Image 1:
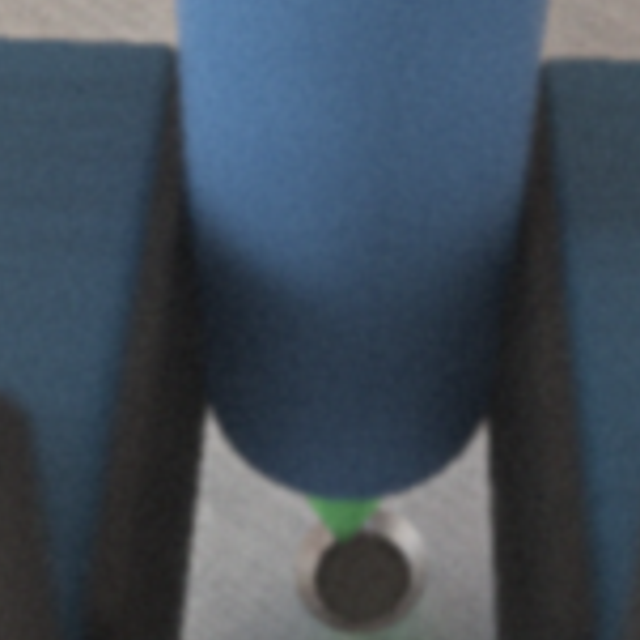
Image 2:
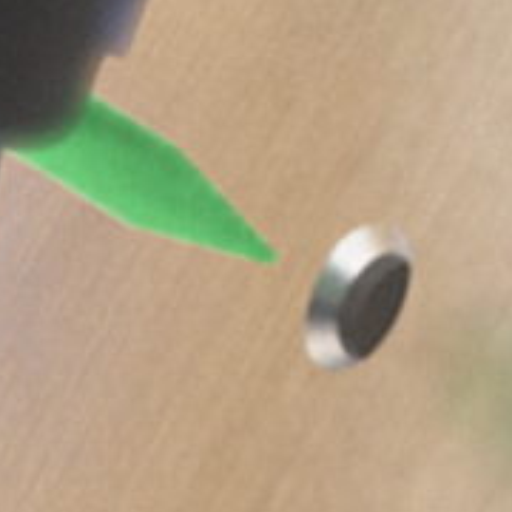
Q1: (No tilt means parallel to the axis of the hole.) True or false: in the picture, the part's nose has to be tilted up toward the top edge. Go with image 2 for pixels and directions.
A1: True

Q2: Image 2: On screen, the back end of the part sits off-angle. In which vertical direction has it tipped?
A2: Up

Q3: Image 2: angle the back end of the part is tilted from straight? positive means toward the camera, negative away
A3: -5°
